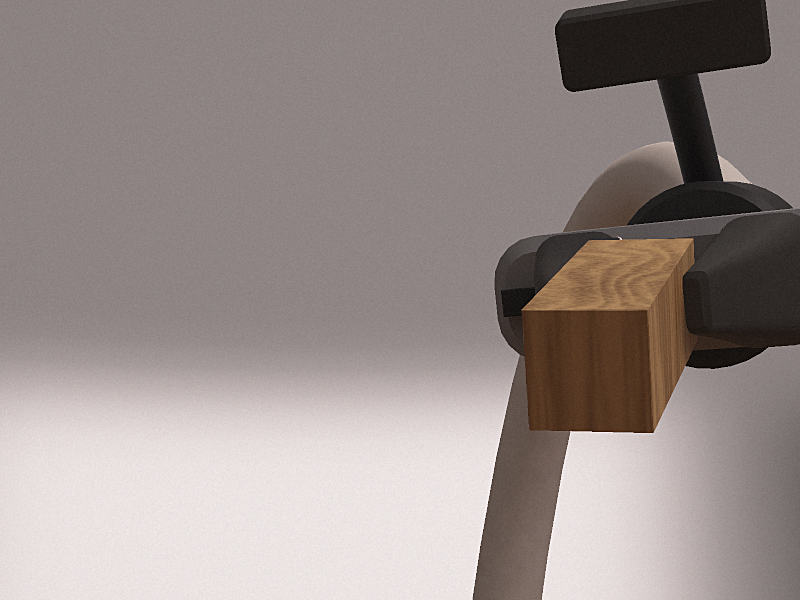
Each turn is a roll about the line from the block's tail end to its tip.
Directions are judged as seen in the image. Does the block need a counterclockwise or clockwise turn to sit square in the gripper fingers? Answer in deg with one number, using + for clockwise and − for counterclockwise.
-5

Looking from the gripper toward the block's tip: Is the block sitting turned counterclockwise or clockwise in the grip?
counterclockwise

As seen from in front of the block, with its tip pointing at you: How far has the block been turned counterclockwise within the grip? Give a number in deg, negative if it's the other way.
-5

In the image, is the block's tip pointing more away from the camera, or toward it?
toward

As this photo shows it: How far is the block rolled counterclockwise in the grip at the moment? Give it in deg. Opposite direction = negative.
-5
